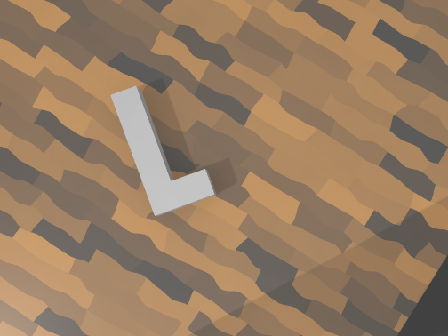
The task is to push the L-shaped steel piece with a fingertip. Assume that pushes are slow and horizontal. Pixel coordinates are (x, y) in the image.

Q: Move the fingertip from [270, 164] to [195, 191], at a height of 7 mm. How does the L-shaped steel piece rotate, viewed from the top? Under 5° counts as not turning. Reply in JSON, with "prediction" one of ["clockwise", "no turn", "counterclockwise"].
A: {"prediction": "clockwise"}
